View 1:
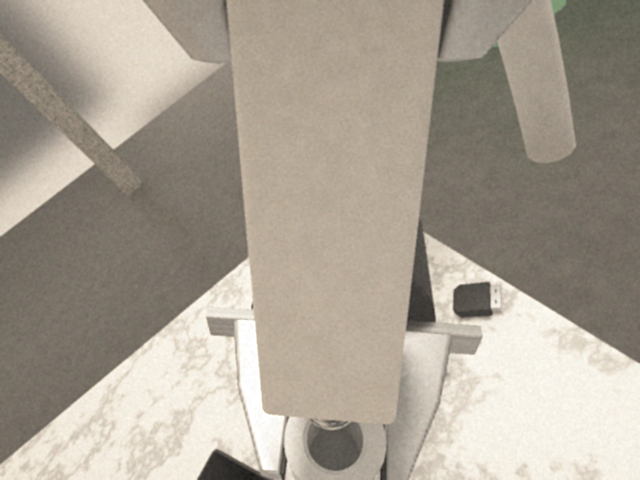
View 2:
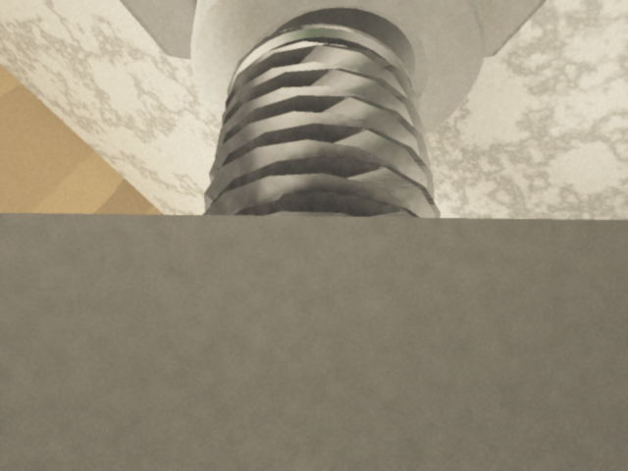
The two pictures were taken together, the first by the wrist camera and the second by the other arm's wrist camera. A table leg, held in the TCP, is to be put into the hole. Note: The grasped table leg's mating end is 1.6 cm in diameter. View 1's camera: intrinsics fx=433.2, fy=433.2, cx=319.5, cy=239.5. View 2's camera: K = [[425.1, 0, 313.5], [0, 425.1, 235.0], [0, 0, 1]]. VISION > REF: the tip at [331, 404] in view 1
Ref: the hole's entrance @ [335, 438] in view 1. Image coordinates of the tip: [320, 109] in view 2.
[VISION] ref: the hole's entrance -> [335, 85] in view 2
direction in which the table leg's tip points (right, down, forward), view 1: [0.01, 0.75, 0.67]
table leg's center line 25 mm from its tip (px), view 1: [331, 355]
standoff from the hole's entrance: 9.1 mm
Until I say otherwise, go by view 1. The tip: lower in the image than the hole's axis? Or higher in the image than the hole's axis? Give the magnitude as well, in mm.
7.1 mm higher
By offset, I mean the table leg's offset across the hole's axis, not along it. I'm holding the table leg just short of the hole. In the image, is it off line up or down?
up
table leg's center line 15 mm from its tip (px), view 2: [319, 262]
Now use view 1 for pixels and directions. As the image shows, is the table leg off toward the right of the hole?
No
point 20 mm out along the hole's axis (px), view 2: [340, 259]
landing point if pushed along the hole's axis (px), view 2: [320, 31]
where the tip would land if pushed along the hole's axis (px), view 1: [330, 413]
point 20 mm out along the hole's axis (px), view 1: [336, 420]
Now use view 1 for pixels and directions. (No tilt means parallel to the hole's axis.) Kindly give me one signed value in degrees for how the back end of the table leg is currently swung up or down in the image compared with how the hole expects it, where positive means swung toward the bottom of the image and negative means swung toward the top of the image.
-11°
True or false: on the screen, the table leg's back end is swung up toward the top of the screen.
True
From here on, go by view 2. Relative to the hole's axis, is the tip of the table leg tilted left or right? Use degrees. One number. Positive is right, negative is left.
0
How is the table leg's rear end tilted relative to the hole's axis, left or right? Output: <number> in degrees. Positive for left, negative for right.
0
